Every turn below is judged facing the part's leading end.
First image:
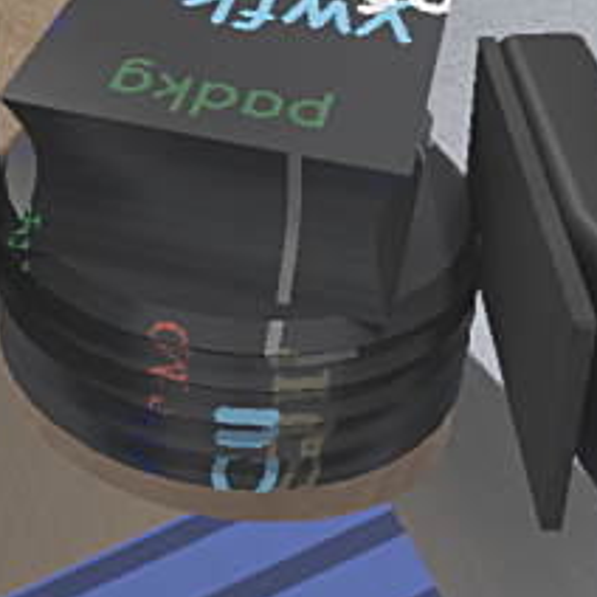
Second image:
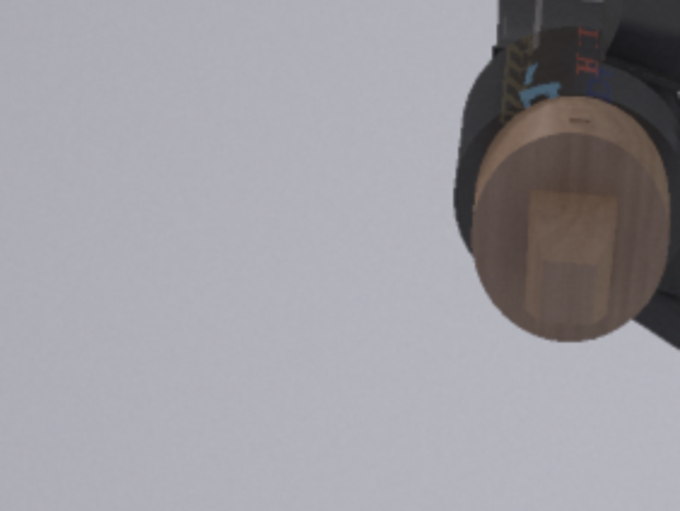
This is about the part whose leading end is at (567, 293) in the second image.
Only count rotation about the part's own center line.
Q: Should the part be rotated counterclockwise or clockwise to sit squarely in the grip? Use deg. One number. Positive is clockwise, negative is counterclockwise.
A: 15.5
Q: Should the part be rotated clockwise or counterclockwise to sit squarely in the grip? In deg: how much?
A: clockwise, 15.5°
